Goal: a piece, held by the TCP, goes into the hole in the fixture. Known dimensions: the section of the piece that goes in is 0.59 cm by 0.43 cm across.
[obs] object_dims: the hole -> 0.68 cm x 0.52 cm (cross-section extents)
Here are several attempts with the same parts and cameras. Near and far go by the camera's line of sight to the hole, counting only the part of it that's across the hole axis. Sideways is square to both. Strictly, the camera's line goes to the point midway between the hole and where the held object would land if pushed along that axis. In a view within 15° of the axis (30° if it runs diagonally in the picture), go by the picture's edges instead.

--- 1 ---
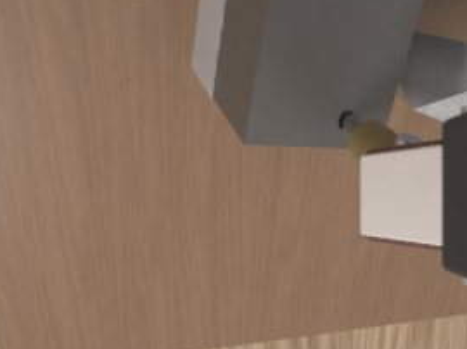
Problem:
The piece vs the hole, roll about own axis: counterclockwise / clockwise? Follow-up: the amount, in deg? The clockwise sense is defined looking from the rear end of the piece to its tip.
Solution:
0°
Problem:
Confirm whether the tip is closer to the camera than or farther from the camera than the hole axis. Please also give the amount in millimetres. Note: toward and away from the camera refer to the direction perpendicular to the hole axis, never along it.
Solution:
0 mm
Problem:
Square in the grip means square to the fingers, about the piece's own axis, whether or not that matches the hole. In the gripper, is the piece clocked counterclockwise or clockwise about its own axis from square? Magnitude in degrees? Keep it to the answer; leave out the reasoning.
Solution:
0°
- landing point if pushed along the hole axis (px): (346, 120)
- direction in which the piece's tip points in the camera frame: [-0.33, -0.49, 0.80]
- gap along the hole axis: 2 mm

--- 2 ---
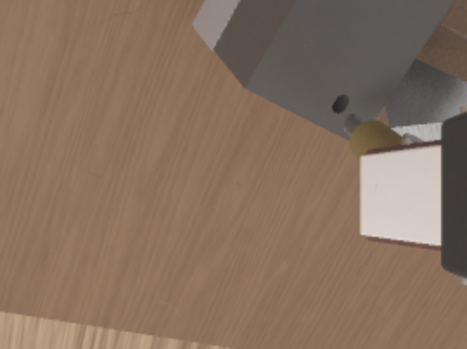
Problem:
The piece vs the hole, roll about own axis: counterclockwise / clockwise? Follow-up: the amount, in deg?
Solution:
7° counterclockwise
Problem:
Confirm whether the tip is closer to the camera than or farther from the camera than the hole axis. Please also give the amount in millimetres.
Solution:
1 mm closer
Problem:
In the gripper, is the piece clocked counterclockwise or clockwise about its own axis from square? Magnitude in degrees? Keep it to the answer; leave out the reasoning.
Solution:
14° clockwise
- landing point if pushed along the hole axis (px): (335, 108)
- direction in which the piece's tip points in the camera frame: [-0.33, -0.50, 0.80]
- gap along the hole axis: 12 mm

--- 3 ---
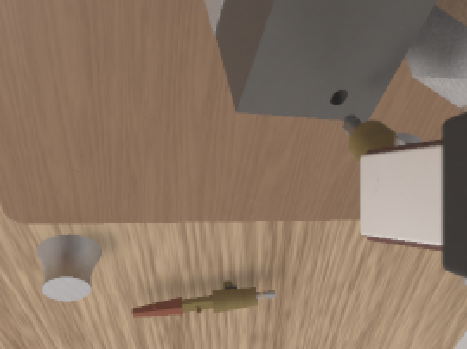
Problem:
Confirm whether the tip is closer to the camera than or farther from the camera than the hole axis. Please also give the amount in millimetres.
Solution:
0 mm
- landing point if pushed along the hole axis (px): (338, 98)
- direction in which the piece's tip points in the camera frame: [-0.33, -0.49, 0.80]
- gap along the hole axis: 11 mm

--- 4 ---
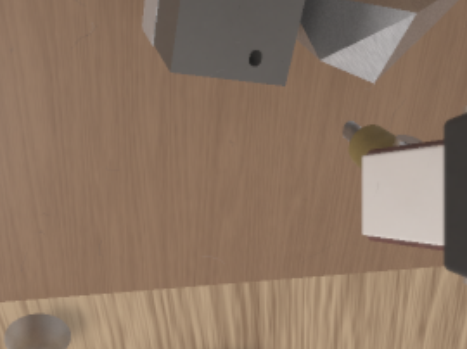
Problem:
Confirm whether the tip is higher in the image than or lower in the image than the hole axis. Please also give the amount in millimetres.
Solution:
6 mm lower
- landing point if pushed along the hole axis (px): (281, 69)
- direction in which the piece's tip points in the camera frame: [-0.35, -0.45, 0.82]
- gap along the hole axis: 63 mm

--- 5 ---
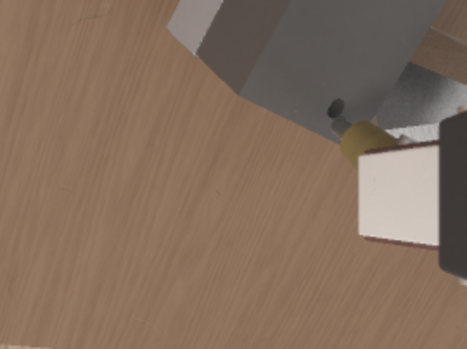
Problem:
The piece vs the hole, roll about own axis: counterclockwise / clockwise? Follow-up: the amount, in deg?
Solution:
3° counterclockwise
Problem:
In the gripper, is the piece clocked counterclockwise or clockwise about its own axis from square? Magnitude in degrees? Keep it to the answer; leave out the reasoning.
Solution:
19° clockwise
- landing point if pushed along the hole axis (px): (330, 118)
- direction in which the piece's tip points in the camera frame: [-0.42, -0.48, 0.77]
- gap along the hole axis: 4 mm

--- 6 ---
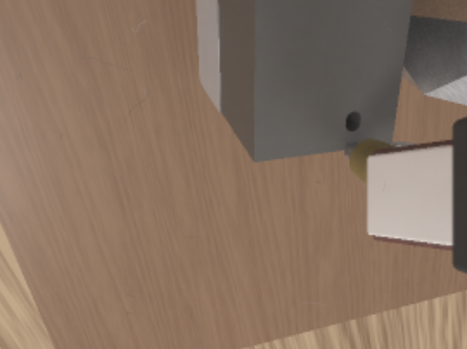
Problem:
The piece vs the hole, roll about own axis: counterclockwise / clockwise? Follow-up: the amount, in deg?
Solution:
10° clockwise
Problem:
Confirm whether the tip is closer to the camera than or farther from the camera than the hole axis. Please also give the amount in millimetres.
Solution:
6 mm farther
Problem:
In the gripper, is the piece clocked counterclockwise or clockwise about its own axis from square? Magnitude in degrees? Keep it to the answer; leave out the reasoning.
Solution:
0°
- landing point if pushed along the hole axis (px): (348, 147)
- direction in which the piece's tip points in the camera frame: [-0.33, -0.31, 0.89]
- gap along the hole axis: 1 mm

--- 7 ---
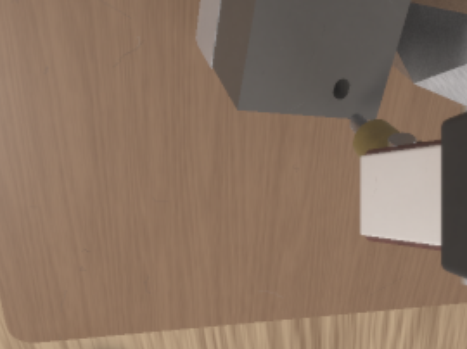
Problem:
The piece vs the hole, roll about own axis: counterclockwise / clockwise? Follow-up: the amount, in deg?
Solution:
18° counterclockwise
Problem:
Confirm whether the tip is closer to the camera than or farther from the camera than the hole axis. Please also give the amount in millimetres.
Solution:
8 mm farther
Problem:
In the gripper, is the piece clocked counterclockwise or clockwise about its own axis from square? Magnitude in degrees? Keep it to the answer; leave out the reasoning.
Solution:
18° counterclockwise
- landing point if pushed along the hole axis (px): (347, 112)
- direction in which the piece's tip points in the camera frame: [-0.29, -0.51, 0.81]
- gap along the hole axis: 7 mm

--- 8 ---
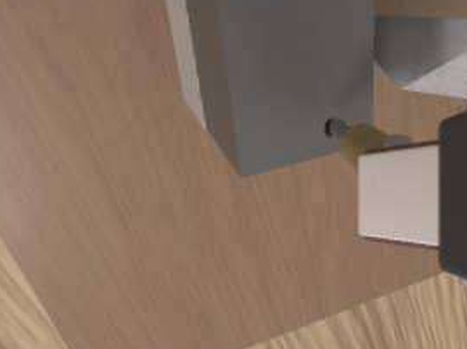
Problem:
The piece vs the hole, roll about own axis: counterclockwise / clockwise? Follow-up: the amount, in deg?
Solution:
2° clockwise
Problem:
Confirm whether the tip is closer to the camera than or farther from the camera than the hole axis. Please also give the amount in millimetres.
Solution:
4 mm closer
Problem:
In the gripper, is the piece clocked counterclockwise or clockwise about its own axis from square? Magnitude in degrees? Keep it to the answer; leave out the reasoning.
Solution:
15° counterclockwise
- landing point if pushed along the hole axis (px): (326, 118)
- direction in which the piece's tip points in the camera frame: [-0.44, -0.46, 0.77]
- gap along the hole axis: 7 mm
